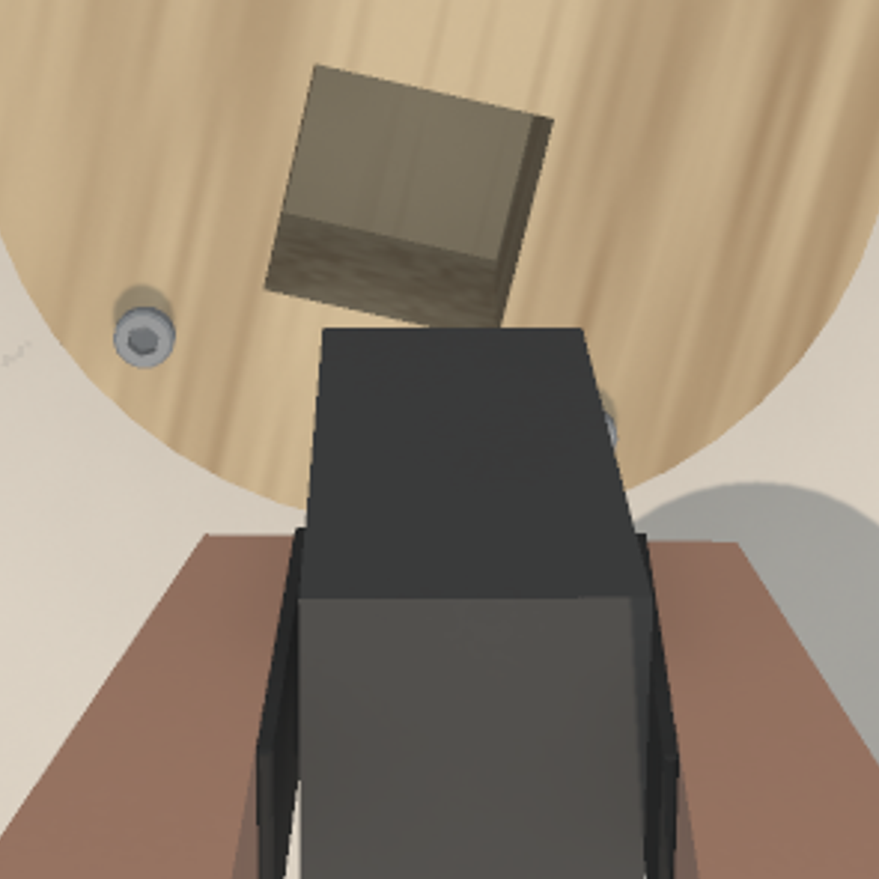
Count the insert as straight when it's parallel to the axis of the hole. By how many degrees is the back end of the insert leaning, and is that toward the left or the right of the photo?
2.1°, toward the right.
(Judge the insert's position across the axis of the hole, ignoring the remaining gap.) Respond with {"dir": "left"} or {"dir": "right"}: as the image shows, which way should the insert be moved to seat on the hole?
{"dir": "left"}
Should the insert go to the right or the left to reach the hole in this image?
The left
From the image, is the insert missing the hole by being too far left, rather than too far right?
No
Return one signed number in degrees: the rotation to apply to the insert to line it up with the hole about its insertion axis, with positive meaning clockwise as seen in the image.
12.6
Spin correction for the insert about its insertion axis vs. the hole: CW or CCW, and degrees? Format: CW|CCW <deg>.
CW 12.6
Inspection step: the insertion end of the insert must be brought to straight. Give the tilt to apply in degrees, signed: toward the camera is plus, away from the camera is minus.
3.3°
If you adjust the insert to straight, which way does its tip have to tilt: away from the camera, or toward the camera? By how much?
Toward the camera, 3.3 degrees
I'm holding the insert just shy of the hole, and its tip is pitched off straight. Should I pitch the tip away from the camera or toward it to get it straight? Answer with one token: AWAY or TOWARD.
TOWARD
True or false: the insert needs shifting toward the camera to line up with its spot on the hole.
True
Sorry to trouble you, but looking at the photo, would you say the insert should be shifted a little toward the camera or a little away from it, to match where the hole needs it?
toward
